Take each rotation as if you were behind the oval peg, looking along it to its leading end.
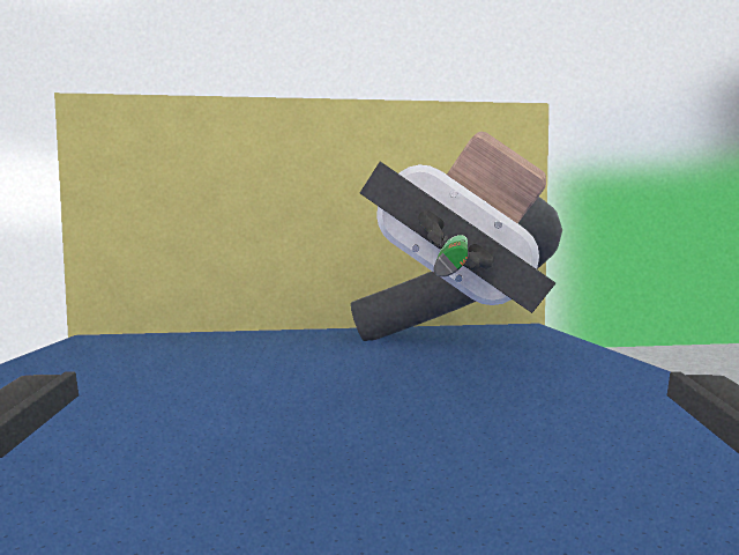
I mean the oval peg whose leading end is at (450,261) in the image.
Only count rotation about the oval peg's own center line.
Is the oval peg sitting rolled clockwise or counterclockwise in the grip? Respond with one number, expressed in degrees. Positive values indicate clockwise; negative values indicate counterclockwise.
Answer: -13
